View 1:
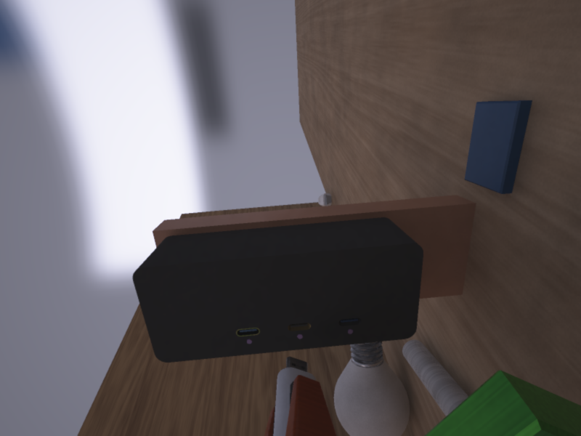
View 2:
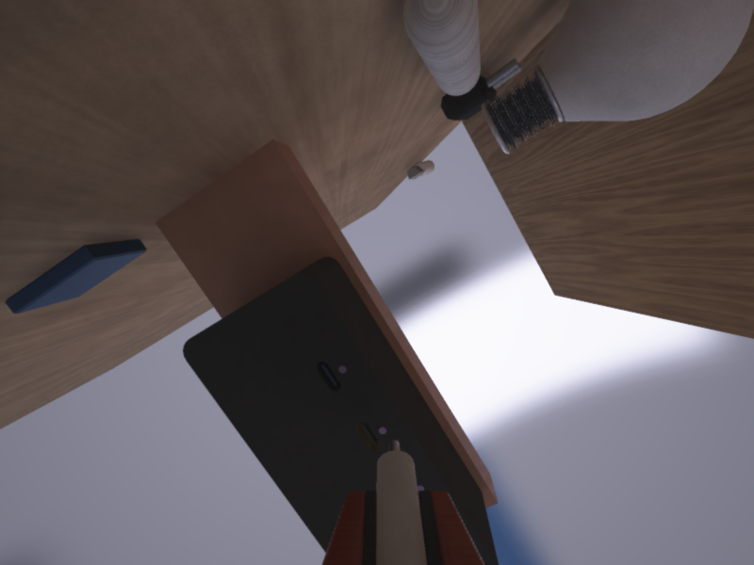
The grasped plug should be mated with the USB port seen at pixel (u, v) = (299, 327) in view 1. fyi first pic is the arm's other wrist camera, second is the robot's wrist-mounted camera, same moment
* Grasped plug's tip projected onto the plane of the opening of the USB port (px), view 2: x=396, y=431
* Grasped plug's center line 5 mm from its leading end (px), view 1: x=296, y=372
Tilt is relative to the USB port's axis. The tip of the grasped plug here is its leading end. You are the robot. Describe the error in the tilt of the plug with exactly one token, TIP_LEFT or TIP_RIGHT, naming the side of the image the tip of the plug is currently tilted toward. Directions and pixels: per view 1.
TIP_RIGHT
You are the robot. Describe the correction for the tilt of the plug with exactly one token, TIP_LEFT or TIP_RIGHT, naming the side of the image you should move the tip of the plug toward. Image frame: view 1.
TIP_LEFT
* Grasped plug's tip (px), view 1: x=296, y=360
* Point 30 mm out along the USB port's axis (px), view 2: x=350, y=530
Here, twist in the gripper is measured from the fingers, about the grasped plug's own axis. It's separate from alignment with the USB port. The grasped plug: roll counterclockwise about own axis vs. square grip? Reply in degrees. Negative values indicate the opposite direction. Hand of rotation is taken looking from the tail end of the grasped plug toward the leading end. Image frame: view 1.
4
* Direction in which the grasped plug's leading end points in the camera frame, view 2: [0.00, -0.26, 0.97]
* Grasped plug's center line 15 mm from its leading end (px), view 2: x=397, y=503
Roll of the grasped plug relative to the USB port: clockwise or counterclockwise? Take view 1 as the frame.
Clockwise
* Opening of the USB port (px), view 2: x=368, y=436
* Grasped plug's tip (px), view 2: x=394, y=453
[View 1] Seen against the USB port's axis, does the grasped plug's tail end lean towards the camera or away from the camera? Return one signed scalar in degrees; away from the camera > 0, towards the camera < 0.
3
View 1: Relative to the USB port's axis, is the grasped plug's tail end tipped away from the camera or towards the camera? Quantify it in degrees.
3° away
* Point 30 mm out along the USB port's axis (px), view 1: x=307, y=394
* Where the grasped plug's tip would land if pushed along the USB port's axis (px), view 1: x=295, y=342
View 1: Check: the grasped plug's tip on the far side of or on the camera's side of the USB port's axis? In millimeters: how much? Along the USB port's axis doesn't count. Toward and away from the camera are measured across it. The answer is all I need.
7.5 mm to the far side
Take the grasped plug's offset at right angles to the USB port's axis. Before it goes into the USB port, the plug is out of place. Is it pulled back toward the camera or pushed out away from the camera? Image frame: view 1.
Pushed out
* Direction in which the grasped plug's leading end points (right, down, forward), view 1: [0.01, -0.40, 0.92]
